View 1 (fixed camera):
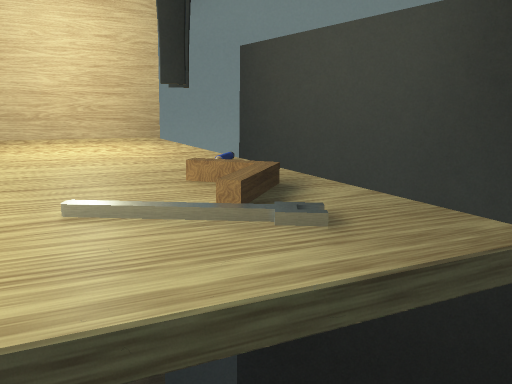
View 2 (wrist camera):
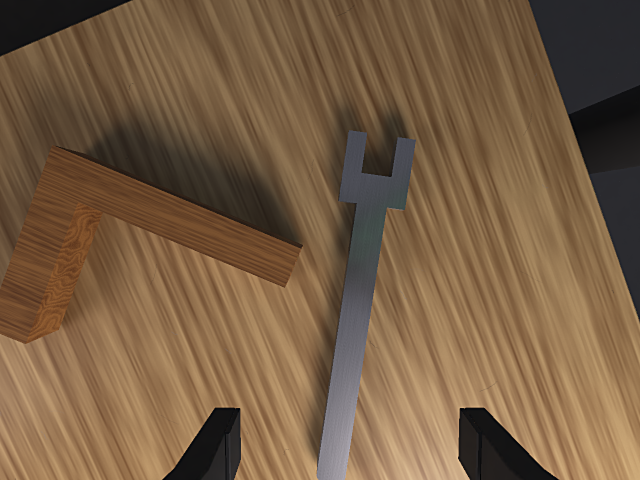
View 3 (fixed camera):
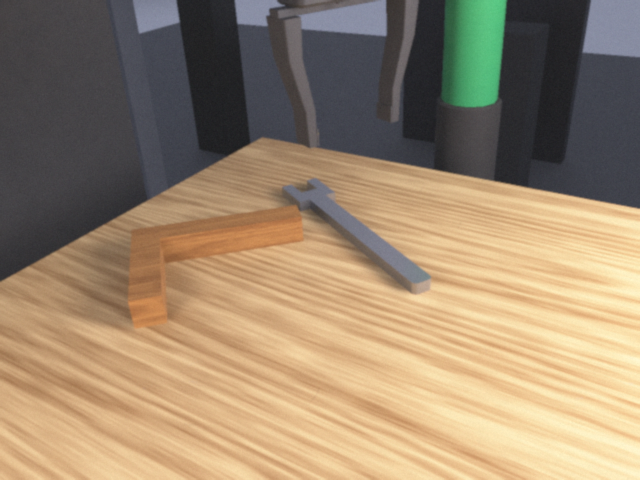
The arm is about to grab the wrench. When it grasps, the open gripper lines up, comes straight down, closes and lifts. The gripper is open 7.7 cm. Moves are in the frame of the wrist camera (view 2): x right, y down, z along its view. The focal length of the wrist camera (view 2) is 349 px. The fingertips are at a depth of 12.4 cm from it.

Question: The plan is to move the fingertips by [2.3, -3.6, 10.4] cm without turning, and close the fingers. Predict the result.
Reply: It's held firmly, and lifts cleanly.

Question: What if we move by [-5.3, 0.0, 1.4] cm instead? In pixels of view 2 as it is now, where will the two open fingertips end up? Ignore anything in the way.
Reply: [114, 414] and [310, 414]

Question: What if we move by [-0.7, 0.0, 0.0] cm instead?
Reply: [220, 434] and [438, 434]

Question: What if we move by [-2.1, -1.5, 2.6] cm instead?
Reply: [205, 365] and [384, 365]

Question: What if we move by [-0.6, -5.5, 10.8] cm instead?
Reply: [268, 260] and [384, 260]
